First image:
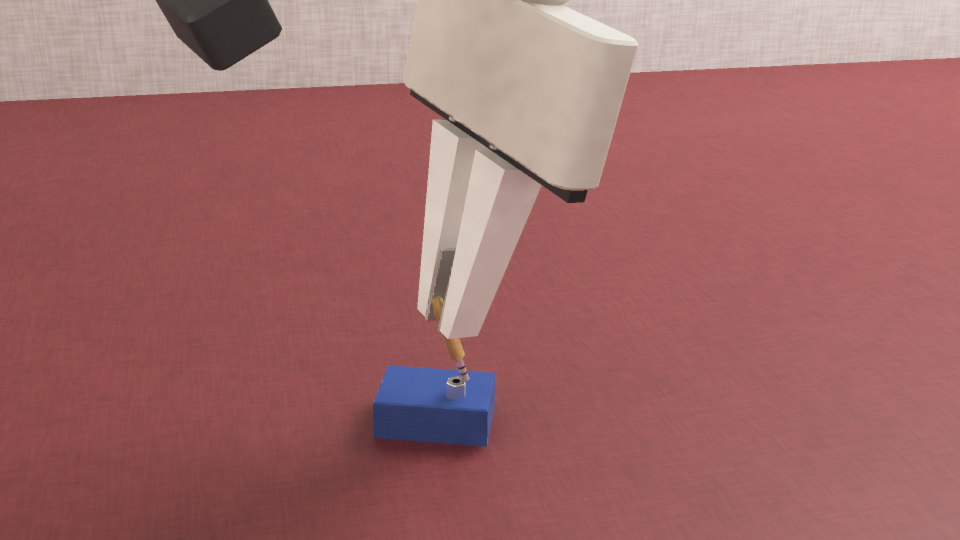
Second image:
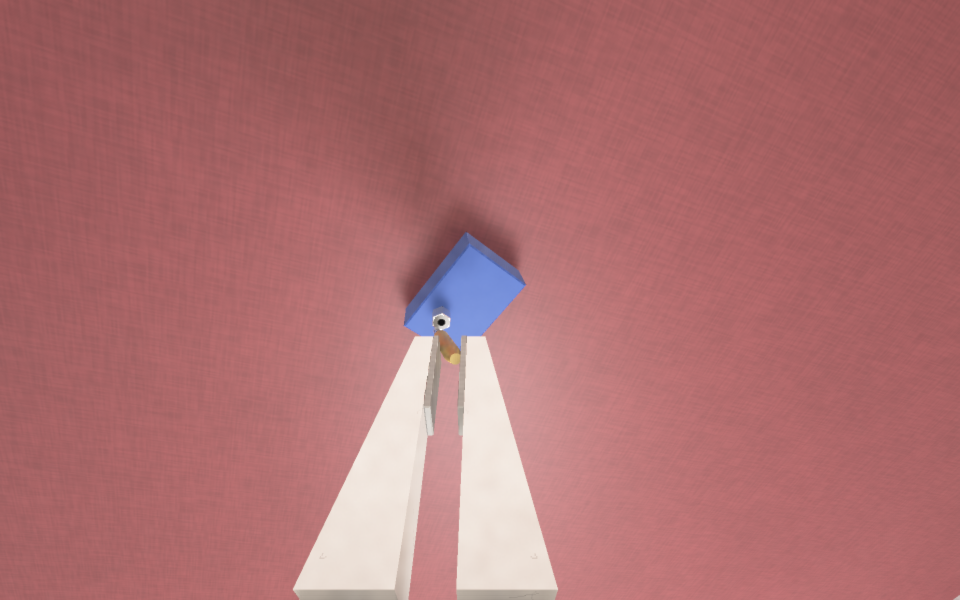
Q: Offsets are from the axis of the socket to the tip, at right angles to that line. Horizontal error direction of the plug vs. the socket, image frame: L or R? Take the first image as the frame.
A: R
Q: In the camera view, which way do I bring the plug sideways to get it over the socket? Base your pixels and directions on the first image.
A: To the left
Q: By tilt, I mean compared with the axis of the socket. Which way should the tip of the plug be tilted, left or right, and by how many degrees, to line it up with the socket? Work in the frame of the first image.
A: Left, 18 degrees
